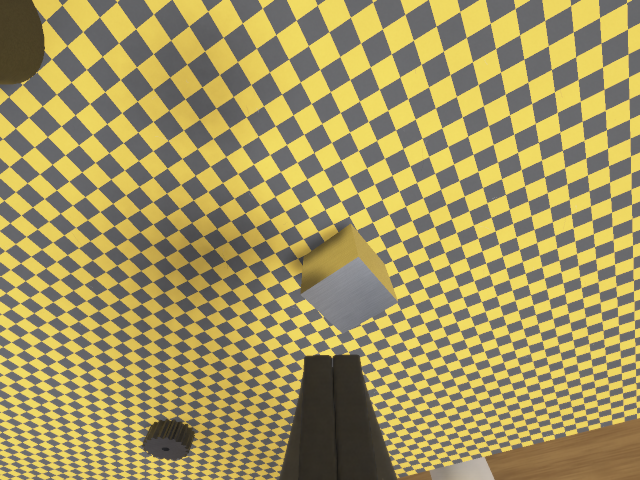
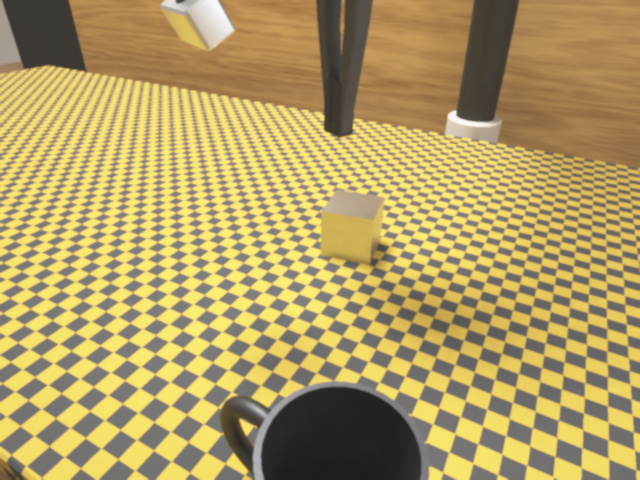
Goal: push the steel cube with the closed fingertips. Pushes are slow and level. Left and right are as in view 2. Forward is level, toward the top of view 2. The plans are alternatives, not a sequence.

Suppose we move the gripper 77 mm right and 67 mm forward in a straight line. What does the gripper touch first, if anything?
Nothing

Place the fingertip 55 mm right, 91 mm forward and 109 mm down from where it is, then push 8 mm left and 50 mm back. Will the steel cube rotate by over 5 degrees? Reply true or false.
true

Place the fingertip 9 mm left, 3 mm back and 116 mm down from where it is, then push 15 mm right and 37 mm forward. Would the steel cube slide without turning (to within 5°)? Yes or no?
No
